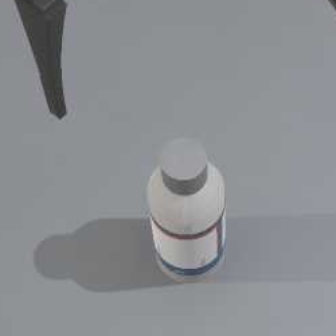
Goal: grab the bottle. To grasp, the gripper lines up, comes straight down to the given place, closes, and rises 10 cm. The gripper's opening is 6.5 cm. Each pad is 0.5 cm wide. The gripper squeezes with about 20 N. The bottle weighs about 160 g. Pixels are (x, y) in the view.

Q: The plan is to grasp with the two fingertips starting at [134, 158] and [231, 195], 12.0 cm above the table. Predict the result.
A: It's held firmly, and lifts cleanly.
